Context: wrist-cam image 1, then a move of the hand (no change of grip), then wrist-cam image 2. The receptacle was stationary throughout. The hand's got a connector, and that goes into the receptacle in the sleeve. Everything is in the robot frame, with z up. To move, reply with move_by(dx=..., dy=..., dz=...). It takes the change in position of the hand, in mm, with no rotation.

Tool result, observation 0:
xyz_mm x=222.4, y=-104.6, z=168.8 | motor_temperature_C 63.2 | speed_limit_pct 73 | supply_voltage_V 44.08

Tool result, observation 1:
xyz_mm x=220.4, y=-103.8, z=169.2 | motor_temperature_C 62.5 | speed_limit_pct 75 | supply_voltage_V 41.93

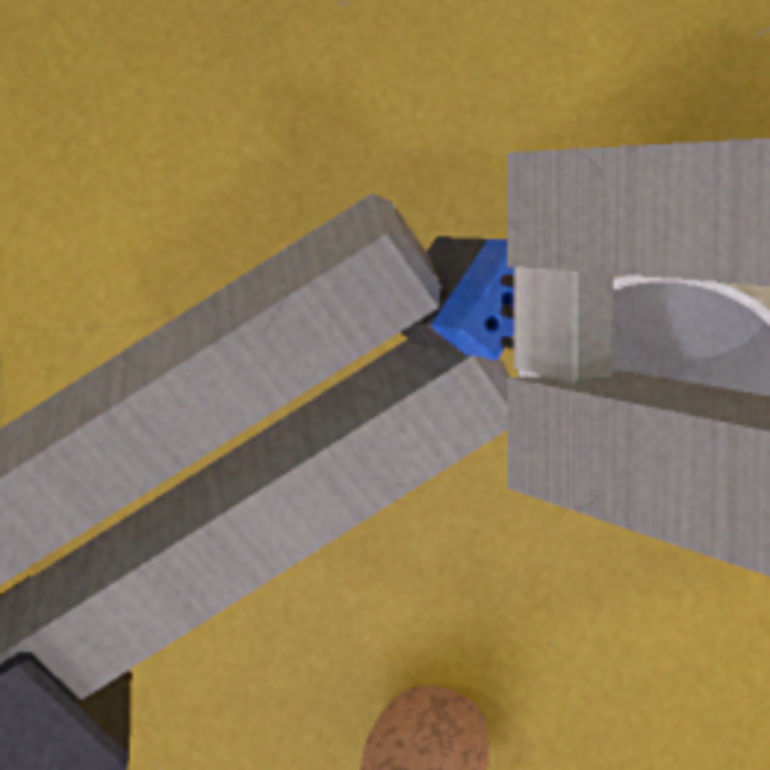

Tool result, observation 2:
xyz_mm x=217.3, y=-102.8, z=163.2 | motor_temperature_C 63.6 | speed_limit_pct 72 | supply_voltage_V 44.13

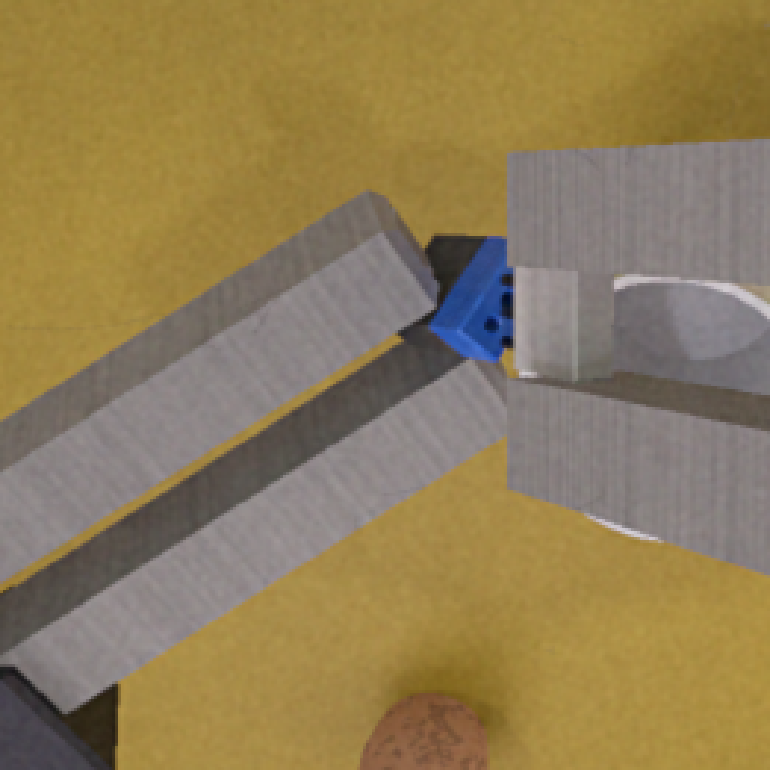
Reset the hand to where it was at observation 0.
move_by(dx=5.1, dy=-1.8, dz=5.6)
